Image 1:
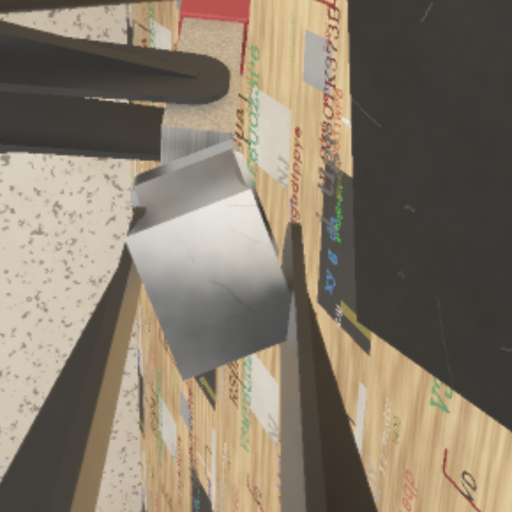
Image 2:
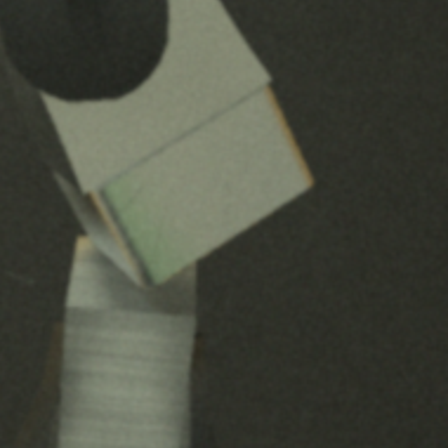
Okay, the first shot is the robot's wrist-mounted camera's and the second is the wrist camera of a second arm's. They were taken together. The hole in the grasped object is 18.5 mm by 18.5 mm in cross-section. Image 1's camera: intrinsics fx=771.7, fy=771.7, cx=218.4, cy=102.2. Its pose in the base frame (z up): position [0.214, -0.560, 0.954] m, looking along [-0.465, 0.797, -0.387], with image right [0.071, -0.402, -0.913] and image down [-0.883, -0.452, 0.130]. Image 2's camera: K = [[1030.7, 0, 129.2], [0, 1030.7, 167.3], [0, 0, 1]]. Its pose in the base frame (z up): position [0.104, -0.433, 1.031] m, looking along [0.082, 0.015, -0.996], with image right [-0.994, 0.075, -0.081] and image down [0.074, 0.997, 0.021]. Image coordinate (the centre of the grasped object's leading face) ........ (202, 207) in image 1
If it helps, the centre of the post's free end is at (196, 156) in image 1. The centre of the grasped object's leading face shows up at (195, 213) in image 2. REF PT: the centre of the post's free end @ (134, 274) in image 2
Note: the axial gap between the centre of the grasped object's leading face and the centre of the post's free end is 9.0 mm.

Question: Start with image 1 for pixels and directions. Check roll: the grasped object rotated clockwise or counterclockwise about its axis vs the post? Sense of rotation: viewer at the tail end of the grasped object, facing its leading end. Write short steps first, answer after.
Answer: Across its leading end, its midline runs from (150, 227) to (253, 187)
Matched to the post, that would run from (147, 204) to (257, 210)
So it's rolled about 25° counterclockwise
Answer: Counterclockwise
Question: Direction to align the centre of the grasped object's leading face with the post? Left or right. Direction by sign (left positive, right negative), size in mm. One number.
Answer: 3.0
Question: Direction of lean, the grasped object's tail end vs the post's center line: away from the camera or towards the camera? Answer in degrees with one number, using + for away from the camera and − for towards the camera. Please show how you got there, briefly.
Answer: If it were straight, the grasped object would be seen about 46° from end-on
It's seen about 15° from end-on
Its tail end leans 46 - 15 = 31° towards the camera, so its leading end points away from the camera
Answer: -31
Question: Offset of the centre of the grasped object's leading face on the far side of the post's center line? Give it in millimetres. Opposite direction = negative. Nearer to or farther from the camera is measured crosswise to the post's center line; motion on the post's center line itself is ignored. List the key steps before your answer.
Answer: Image 1: leading end at (202, 207), post at (196, 156)
Image 2: leading end at (195, 213), post at (134, 274)
Let g be the gap along the axis, d the offset away from image 1's camera, and s the offset to the right in image 1
s ≈ 3.0 mm
In image 1 it looks 11.6 mm out along the axis: 0.67 g + 0.74 d - 0.01 s = 11.6
In image 2 it looks 7.6 mm across the axis (right is positive): 1.0 d + 0.03 s = 7.6
Solving: g = 9.1 mm, d = 7.5 mm
Answer: 7.5
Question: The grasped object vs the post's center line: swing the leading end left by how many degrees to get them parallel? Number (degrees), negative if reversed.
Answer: -4
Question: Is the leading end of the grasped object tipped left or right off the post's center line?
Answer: Left
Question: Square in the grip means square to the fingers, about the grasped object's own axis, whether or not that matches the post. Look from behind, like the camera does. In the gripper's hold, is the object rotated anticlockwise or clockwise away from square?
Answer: It's rotated anticlockwise by 26 degrees.
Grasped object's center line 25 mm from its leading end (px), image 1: (208, 239)
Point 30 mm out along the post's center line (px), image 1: (182, 252)
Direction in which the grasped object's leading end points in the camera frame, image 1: [-0.07, -0.13, 0.99]
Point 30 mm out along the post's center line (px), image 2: (152, 74)
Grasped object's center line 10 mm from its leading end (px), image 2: (164, 151)
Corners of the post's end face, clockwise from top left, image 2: (78, 236), (195, 246), (196, 317), (66, 305)
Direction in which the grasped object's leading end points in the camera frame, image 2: [0.44, 0.84, 0.32]
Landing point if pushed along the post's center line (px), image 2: (189, 268)
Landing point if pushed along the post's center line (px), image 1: (205, 181)
